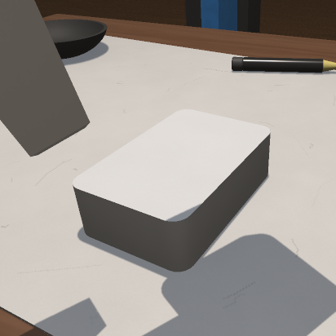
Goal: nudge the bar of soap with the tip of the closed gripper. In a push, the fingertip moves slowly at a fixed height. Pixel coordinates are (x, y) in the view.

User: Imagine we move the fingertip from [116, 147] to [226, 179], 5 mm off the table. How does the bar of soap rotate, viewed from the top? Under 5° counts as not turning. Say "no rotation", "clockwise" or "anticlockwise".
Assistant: clockwise
